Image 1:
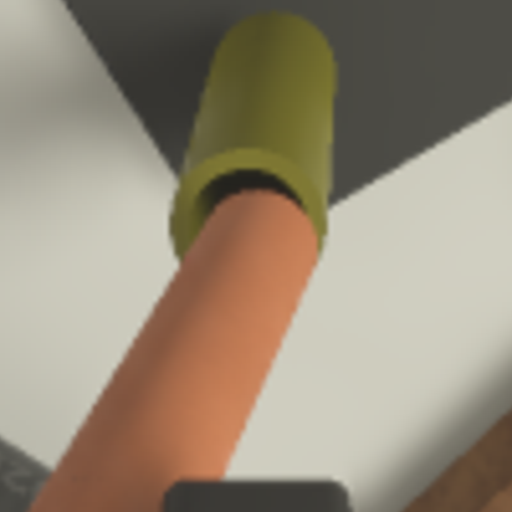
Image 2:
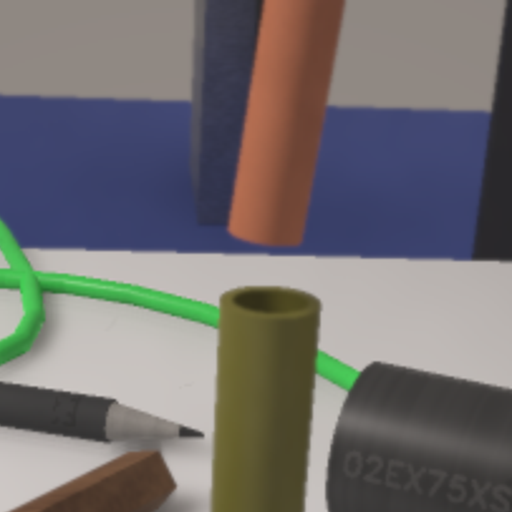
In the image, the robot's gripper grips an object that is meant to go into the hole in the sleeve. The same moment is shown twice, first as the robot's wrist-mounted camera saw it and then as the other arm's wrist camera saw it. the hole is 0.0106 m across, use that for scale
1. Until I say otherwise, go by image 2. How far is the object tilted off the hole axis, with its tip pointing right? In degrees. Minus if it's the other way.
-6
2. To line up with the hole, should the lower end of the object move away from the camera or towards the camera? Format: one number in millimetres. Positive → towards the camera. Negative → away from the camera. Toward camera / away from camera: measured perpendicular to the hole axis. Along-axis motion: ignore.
-1
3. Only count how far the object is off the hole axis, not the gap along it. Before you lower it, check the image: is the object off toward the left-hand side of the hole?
Yes
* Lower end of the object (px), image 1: (259, 248)
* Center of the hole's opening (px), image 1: (247, 226)
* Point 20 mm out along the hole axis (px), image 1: (235, 295)
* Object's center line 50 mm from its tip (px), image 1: (139, 477)
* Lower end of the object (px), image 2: (265, 235)
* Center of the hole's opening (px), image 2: (270, 301)
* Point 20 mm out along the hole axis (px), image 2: (279, 153)
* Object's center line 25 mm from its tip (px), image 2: (298, 39)
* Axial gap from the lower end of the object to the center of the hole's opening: 9 mm
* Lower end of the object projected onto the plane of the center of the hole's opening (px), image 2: (261, 303)
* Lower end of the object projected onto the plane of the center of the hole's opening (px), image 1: (264, 217)
